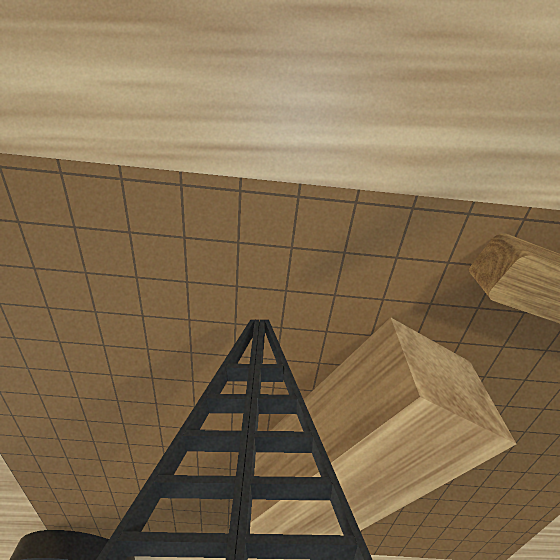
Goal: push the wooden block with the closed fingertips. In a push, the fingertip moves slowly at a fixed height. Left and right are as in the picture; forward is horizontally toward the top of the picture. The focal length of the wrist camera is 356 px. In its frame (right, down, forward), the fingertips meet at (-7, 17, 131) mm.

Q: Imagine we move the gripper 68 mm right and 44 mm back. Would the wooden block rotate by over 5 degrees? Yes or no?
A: Yes

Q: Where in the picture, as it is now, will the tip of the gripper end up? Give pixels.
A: (420, 404)

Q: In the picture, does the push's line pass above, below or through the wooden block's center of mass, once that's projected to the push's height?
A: Above it

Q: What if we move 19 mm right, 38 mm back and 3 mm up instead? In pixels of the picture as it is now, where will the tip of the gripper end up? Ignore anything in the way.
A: (308, 399)

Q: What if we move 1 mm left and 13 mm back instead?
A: (258, 350)

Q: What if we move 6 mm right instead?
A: (276, 325)

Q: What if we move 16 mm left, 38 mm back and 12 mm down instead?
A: (230, 370)
